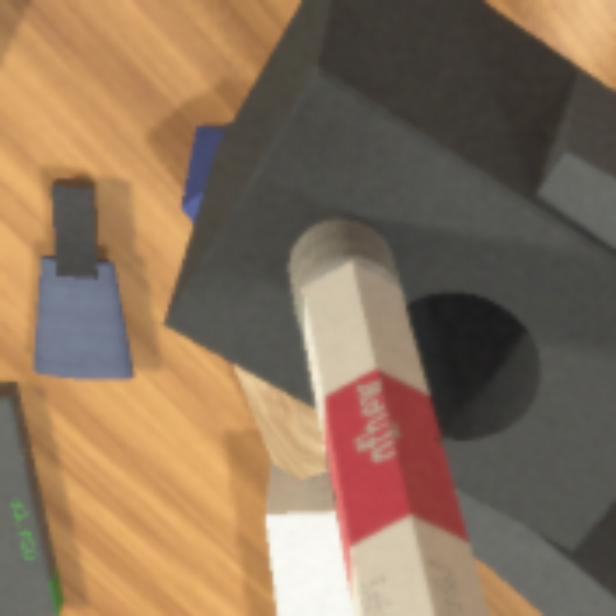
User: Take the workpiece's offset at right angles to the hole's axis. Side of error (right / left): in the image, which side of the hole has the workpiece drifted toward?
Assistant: Left

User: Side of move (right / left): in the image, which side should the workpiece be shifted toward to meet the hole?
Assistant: Right

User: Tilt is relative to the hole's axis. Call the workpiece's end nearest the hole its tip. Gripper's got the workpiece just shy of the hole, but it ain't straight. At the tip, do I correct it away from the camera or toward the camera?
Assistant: Toward

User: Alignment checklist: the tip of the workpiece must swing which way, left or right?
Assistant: right

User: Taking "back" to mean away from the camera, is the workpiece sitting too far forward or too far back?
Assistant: too far forward

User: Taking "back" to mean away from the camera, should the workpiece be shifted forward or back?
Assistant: back

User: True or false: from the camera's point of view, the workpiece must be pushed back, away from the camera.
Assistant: True
